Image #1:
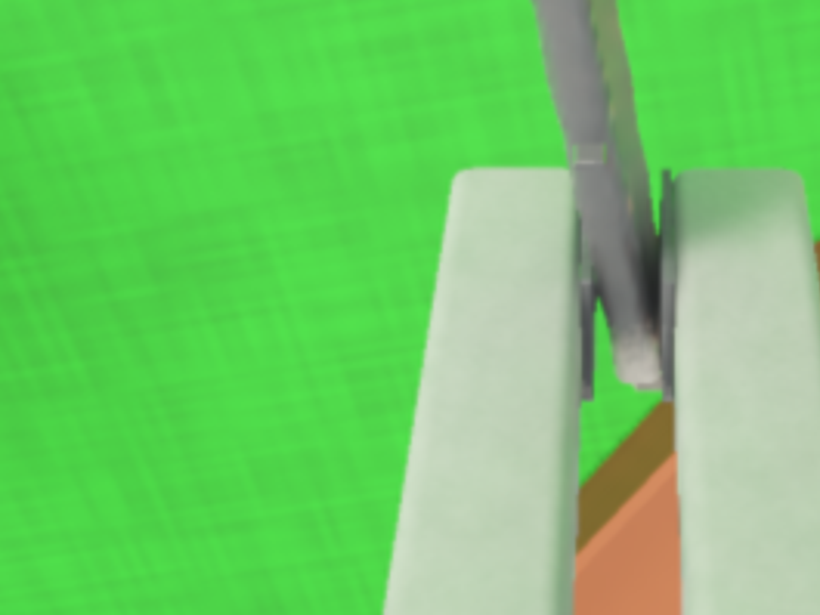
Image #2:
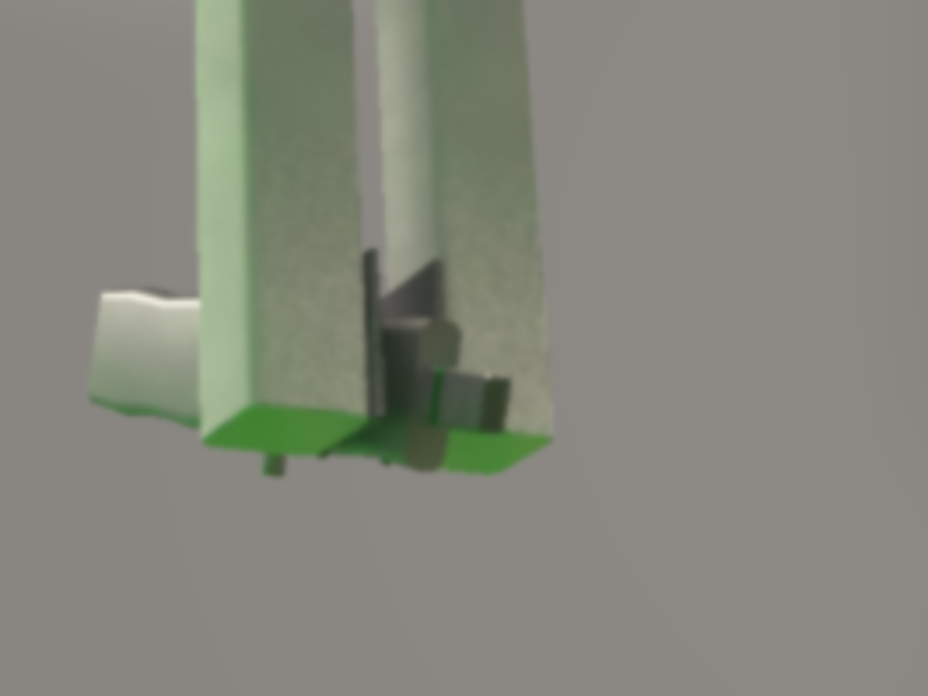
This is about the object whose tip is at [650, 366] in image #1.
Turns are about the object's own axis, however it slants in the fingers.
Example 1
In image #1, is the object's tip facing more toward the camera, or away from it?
away
